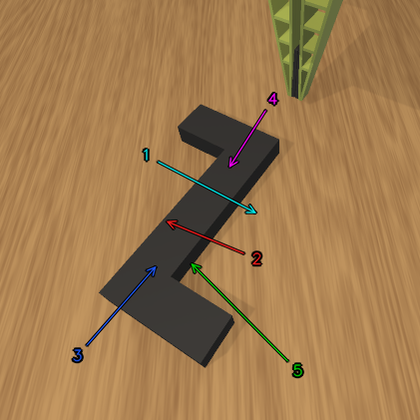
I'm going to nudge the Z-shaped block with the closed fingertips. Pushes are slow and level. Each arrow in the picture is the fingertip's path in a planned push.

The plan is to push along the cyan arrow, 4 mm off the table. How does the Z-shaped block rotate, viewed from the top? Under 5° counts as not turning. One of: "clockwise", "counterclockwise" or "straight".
clockwise
